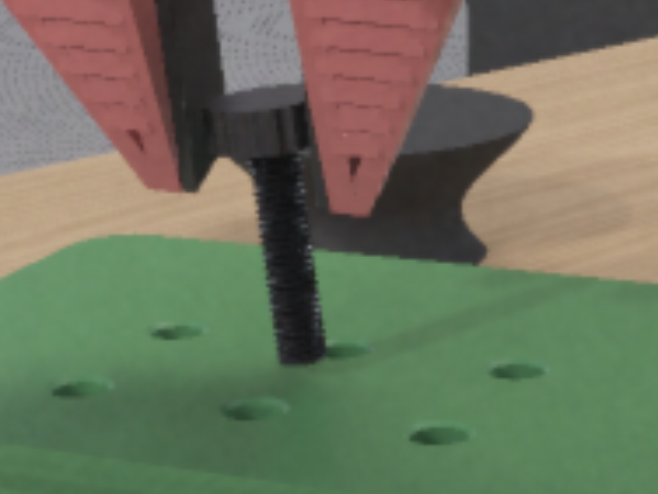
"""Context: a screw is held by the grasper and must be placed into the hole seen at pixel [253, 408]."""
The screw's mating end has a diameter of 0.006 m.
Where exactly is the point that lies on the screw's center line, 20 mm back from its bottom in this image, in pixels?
x=278, y=189

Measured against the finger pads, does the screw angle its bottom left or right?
Right

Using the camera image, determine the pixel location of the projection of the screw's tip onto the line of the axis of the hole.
x=252, y=390

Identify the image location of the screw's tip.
x=303, y=359

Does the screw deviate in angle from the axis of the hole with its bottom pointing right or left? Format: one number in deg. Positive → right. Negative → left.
+5.2

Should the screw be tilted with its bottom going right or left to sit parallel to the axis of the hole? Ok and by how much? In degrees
5.2 degrees left

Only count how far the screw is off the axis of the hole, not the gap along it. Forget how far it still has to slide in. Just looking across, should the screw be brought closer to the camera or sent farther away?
closer

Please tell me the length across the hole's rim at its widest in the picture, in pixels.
58

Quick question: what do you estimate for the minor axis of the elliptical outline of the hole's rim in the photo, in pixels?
20

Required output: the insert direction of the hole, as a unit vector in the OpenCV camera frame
[0.02, 0.94, 0.33]

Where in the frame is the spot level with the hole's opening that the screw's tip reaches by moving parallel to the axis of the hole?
x=303, y=376

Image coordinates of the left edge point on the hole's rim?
x=224, y=410

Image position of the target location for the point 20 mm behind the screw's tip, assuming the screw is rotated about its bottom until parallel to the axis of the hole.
x=295, y=188

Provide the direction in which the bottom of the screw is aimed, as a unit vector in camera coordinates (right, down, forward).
[0.12, 0.94, 0.32]

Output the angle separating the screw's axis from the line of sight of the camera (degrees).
72.8
